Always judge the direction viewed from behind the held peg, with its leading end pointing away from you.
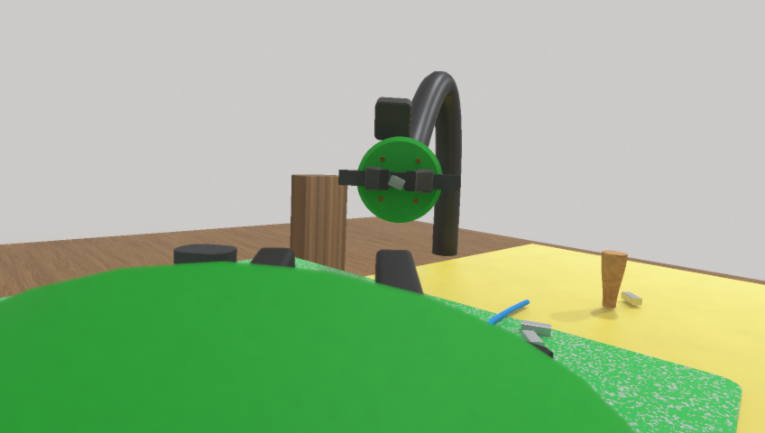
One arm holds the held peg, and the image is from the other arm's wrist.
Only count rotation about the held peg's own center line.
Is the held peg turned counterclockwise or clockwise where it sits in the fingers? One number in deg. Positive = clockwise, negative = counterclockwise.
-22

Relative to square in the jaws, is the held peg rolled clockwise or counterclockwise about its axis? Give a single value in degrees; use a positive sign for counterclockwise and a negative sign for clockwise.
22
